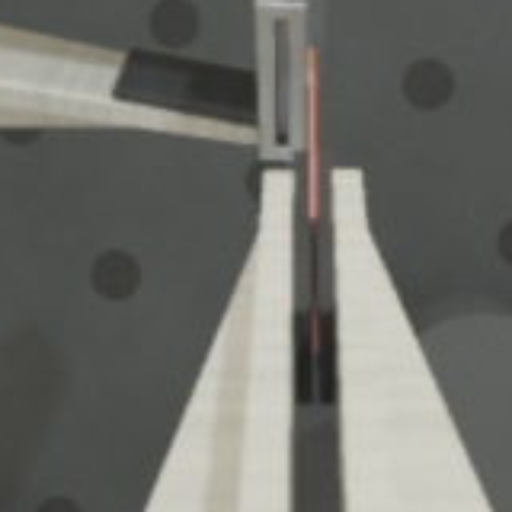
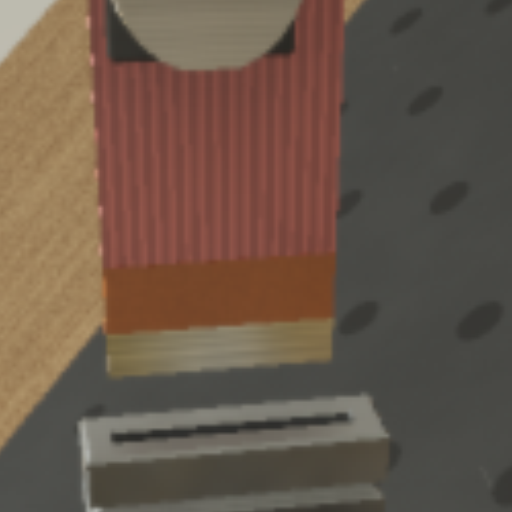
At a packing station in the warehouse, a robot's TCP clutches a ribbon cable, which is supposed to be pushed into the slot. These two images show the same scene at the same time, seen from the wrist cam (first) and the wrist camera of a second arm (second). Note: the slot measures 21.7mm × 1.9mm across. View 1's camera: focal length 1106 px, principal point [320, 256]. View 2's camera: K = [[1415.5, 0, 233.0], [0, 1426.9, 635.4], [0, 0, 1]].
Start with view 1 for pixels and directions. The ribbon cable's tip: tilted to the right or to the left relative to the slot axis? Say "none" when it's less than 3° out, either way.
left
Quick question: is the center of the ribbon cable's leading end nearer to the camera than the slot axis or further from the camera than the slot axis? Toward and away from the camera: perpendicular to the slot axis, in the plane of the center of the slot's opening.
nearer
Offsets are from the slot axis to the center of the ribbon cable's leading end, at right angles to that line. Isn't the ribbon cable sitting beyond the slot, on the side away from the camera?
No
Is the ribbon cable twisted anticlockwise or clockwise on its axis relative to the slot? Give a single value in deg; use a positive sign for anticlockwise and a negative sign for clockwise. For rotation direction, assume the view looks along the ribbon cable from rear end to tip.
1
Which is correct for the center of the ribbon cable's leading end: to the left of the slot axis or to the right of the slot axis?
right
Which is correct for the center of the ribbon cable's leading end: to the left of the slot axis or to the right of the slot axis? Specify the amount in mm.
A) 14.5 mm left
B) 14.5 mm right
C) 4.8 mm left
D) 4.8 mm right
D
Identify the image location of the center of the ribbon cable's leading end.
[311, 97]
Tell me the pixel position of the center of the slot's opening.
[280, 87]
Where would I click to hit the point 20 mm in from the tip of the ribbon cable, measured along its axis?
[312, 176]
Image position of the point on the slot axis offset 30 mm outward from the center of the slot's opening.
[254, 203]
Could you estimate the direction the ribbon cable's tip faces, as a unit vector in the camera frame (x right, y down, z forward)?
[-0.01, -0.63, 0.77]
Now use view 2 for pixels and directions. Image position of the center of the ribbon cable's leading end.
[220, 367]
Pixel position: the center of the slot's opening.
[233, 425]
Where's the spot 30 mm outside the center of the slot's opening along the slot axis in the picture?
[235, 85]
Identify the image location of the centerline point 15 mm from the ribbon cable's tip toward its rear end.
[219, 201]
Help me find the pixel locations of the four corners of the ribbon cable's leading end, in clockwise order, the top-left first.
[108, 374], [328, 356], [330, 360], [109, 377]
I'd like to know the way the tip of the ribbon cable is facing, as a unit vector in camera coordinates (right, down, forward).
[0.00, 0.83, 0.55]
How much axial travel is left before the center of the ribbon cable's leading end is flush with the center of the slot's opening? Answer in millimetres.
3.2 mm
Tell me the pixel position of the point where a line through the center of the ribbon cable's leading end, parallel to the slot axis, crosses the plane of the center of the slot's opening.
[220, 398]
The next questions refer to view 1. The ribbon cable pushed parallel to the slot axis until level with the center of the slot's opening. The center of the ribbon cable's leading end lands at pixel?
[313, 87]
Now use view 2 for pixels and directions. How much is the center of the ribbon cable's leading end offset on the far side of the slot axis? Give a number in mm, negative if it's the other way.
4.8
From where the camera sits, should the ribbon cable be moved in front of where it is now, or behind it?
in front
